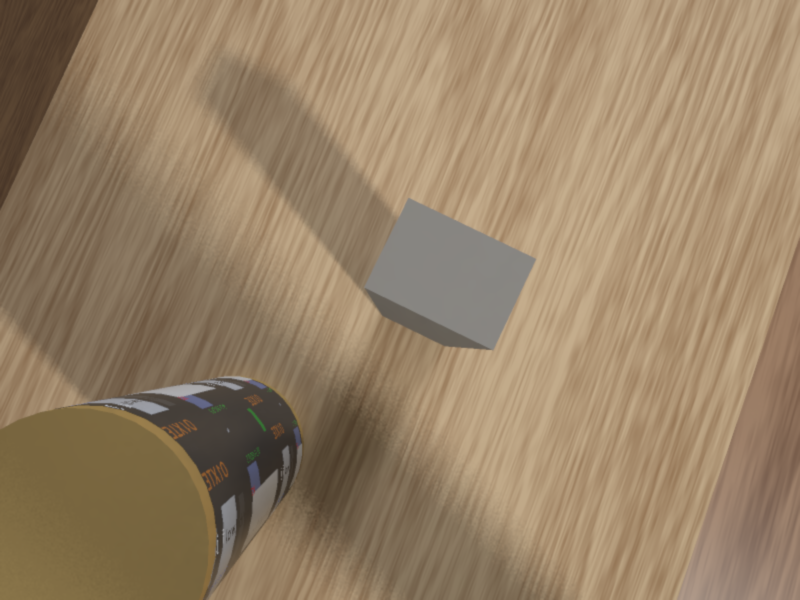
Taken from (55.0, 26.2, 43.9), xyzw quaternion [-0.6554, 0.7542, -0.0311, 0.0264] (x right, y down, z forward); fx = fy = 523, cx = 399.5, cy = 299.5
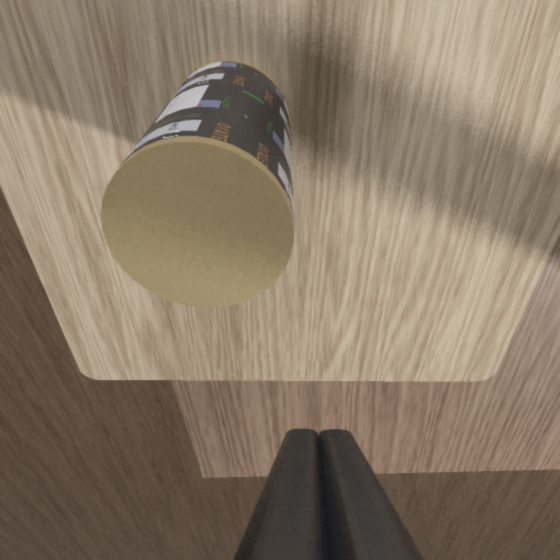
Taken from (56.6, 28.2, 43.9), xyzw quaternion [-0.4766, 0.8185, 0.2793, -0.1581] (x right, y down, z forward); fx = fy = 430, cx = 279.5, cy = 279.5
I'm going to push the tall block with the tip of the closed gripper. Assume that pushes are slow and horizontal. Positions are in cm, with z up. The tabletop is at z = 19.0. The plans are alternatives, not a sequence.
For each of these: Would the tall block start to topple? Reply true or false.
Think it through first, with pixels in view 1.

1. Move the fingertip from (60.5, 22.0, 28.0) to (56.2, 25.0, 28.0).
Center of mass: (432, 297)
Path: (508, 148) to (434, 299)
The push is 9.0 cm up, and the edge of the base is 1.2 cm past the center of mass.
Tipping takes table friction over about 0.1, and most tables have more.
Answer: true

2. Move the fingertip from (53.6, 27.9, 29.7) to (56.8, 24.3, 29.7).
Center of mass: (432, 297)
Path: (342, 403) to (459, 266)
The push is 10.7 cm up, and the edge of the base is 1.4 cm past the center of mass.
Tipping takes table friction over about 0.1, and most tables have more.
Answer: true
